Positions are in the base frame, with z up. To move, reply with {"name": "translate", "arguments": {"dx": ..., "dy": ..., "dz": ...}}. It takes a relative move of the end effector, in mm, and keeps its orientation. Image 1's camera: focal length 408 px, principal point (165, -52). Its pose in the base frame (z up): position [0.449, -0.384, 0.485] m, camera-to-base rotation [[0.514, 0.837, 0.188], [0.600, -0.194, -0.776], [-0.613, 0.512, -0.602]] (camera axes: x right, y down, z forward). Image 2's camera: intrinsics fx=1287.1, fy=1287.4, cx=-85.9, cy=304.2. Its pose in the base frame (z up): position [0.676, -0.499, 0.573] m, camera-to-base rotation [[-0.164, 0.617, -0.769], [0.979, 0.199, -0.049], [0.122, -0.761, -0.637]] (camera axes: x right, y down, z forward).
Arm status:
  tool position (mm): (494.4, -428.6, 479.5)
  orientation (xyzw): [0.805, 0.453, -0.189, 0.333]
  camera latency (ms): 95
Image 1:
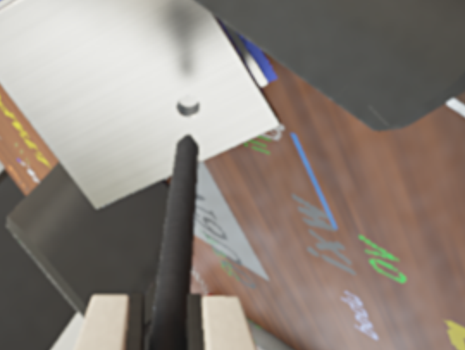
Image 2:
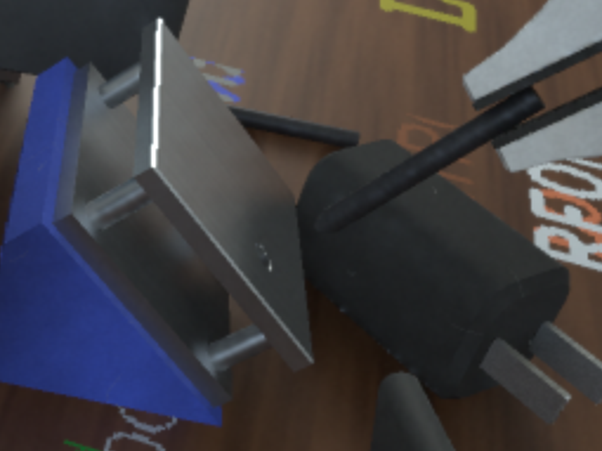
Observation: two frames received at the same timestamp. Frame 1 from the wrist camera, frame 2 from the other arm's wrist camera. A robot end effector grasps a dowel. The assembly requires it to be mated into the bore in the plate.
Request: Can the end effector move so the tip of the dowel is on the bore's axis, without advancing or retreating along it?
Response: {"name": "translate", "arguments": {"dx": 0.7, "dy": -0.3, "dz": 0.3}}
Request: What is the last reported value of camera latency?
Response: 95 ms
